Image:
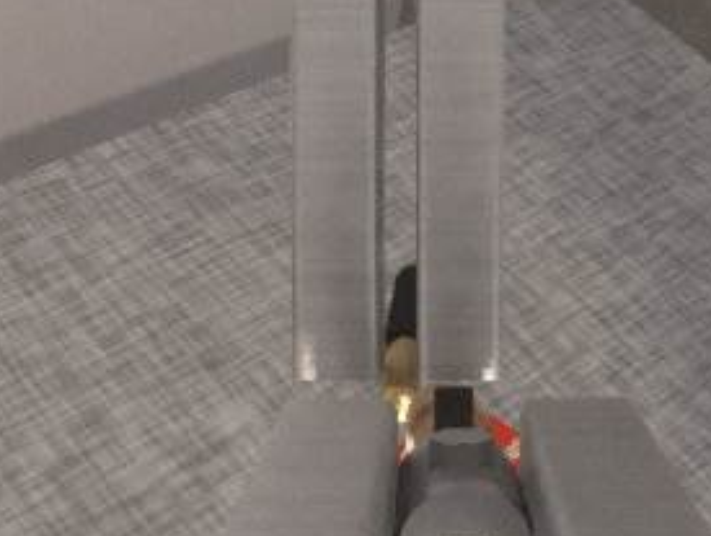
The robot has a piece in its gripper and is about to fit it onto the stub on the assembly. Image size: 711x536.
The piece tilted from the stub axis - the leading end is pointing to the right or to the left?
Left
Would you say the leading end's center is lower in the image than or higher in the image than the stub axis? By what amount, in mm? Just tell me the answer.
Higher, 1.3 mm
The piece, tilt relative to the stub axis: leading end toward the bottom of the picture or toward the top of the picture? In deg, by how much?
Down, 1.5°
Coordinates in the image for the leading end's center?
[446, 420]
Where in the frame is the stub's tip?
[398, 408]
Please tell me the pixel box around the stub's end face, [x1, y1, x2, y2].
[384, 395, 411, 421]
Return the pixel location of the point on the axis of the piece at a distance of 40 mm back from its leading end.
[460, 515]
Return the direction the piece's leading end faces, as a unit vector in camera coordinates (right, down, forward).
[-0.03, -0.14, 0.99]
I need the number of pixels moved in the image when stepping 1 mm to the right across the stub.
7.1
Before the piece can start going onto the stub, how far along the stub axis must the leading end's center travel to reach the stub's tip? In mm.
Can't tell exactly when looking along the axis: probably 8 to 27 mm. A look from the side would help.
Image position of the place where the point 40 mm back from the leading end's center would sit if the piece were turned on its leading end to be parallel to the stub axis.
[448, 525]
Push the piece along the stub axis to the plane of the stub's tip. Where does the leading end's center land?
[445, 399]
